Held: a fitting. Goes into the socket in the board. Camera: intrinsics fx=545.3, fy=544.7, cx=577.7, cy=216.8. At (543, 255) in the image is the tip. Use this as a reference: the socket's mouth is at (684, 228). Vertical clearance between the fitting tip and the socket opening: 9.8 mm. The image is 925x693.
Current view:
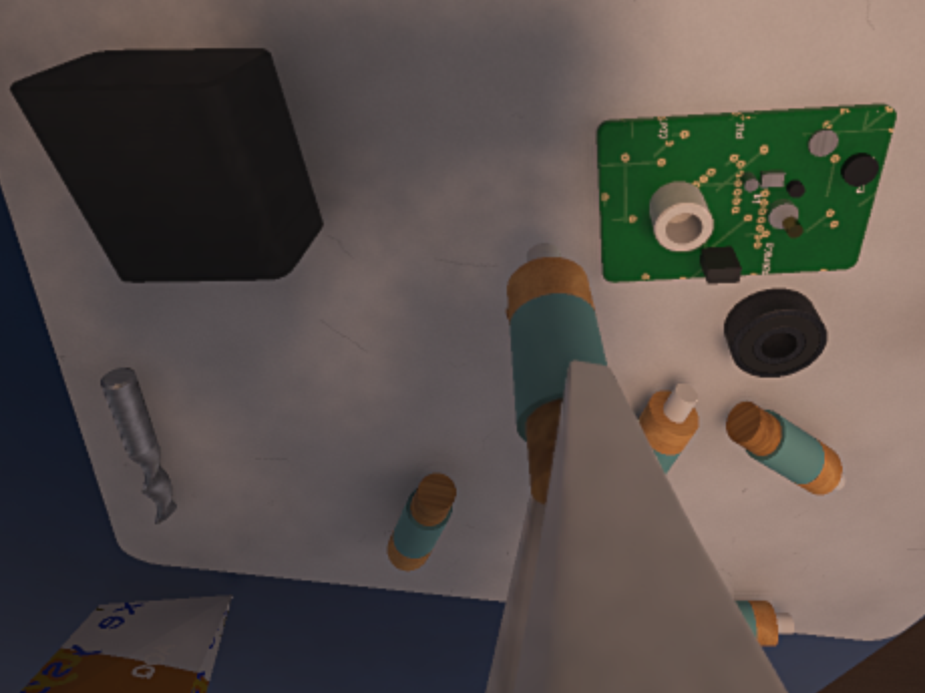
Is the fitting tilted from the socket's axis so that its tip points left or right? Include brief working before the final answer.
Tip at (543, 255)
30 mm back along its center line: (561, 379)
If it were straight, that would be at (536, 367)
The difference has a component of 21.4 px right
At about 6.15 px/mm, that's 21.4 / 6.15 = 3.5 mm
Its rear end leans asin(3.5 / 30) = 7° that way, so its tip points left
Answer: left
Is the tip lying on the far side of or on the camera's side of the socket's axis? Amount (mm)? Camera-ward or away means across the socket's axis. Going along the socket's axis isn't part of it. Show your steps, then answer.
Tip at (543, 255), socket at (684, 228)
Gap along the axis ≈ 9.8 mm
Pushed straight in, it lands at (544, 229)
Its miss has a component of 17.2 px towards the camera
Scale that way ≈ 3.75 px/mm
Offset = 17.2 / 3.75 = 4.6 mm
Answer: camera's side, 4.6 mm
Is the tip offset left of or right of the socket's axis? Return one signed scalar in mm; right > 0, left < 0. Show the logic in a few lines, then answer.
Tip at (543, 255), socket at (684, 228)
Gap along the axis ≈ 9.8 mm
Pushed straight in, it lands at (544, 229)
Its miss has a component of 138.1 px left
Scale that way ≈ 4.52 px/mm
Offset = 138.1 / 4.52 = 30.6 mm
Answer: -30.6
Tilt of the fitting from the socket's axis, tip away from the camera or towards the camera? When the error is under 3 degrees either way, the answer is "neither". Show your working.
Tip at (543, 255)
30 mm back along its center line: (561, 379)
If it were straight, that would be at (536, 367)
The difference has a component of 16.9 px away from the camera
At about 4.37 px/mm, that's 16.9 / 4.37 = 3.9 mm
Its rear end leans asin(3.9 / 30) = 7° that way, so its tip points towards the camera
Answer: towards
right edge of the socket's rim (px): (702, 226)
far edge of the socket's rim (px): (684, 243)
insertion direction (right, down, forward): [-0.02, -0.53, 0.85]
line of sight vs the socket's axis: 35 degrees
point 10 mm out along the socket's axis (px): (692, 255)
